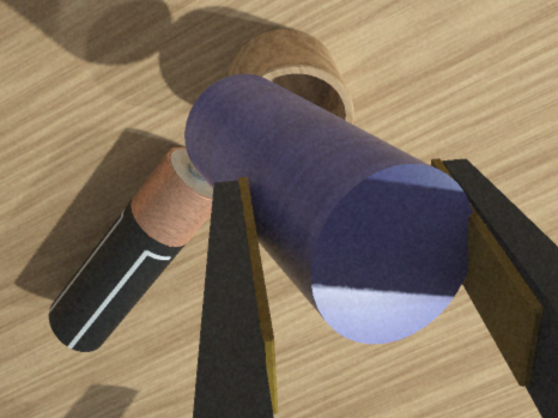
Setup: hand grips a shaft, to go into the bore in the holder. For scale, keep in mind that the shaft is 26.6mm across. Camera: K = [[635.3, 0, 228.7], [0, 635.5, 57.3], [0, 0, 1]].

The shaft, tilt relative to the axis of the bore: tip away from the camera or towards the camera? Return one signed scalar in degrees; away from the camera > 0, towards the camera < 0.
10
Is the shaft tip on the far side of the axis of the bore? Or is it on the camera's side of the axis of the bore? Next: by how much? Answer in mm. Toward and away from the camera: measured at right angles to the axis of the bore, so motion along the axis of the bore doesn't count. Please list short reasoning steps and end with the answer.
Tip at [240, 130], bore at [293, 120]
Gap along the axis ≈ 15.0 mm
Pushed straight in, it lands at [236, 99]
Its miss has a component of 31.7 px towards the camera
Scale that way ≈ 3.44 px/mm
Offset = 31.7 / 3.44 = 9.2 mm
Answer: camera's side, 9.2 mm
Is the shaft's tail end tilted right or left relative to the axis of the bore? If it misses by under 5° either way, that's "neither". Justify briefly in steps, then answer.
Tip at [240, 130]
50 mm back along its center line: [353, 220]
If it were straight, that would be at [260, 295]
The difference has a component of 105.9 px right
At about 6.39 px/mm, that's 105.9 / 6.39 = 16.6 mm
Its tail end leans asin(16.6 / 50) = 19° that way, so its tip points left
Answer: right
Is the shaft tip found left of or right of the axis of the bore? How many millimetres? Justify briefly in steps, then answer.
Tip at [240, 130], bore at [293, 120]
Gap along the axis ≈ 15.0 mm
Pushed straight in, it lands at [236, 99]
Its miss has a component of 51.3 px left
Scale that way ≈ 3.96 px/mm
Offset = 51.3 / 3.96 = 13.0 mm
Answer: left, 13.0 mm
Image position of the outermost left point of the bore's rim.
[241, 131]
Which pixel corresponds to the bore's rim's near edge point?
[285, 74]
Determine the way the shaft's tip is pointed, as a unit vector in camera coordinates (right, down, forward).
[-0.34, -0.18, 0.93]
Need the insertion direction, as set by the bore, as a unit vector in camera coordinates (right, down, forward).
[-0.05, -0.42, 0.91]
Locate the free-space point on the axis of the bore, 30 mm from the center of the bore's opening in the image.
[312, 192]
